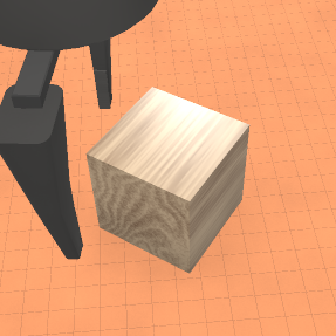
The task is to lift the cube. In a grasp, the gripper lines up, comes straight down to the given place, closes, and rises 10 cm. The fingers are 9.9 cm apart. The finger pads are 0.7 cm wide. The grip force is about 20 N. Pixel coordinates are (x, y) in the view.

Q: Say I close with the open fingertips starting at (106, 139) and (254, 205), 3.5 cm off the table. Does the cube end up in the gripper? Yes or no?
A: Yes
